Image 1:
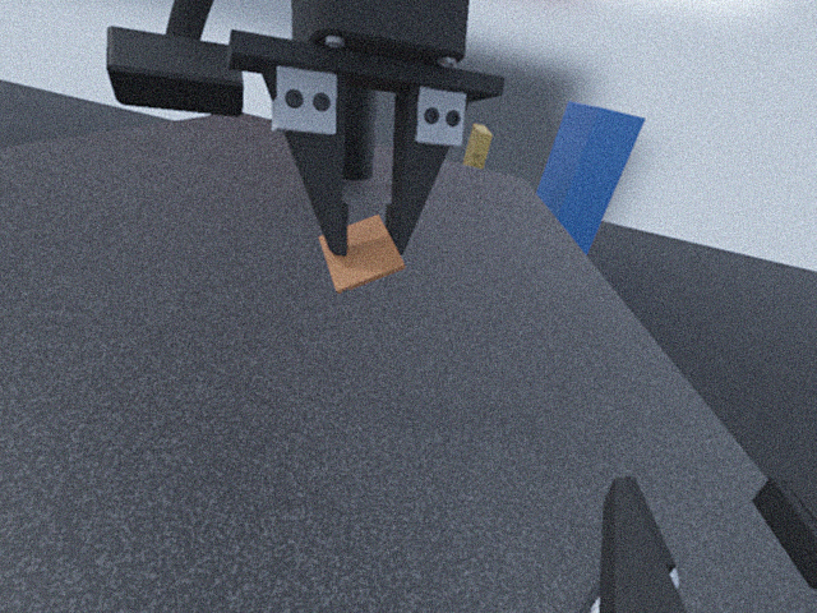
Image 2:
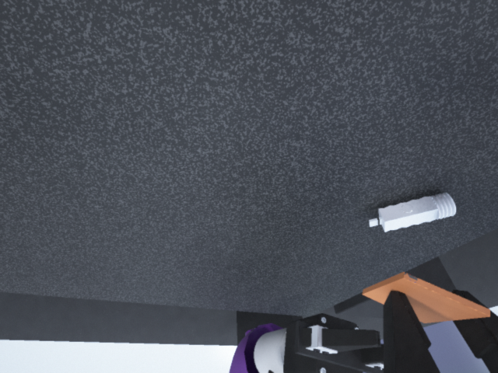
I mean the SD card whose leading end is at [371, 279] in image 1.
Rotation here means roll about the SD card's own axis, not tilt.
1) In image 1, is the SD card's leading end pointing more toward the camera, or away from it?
toward
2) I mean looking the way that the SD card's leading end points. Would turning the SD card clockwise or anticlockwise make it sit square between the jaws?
anticlockwise
